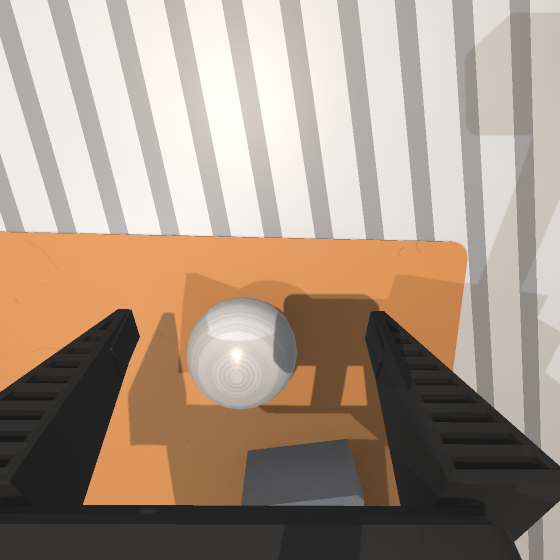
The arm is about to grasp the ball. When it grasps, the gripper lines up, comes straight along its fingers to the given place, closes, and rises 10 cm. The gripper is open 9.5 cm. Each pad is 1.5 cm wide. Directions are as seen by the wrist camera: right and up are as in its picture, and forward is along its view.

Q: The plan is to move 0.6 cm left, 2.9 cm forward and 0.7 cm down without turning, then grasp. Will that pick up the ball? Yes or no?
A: Yes

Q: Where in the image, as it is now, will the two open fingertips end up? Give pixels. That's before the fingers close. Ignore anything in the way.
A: (147, 330) and (340, 332)

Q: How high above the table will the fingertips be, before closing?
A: 1.4 cm

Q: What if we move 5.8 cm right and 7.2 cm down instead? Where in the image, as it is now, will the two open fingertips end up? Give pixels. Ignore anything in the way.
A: (277, 499) and (508, 500)

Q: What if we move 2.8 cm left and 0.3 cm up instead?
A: (67, 315) and (299, 316)
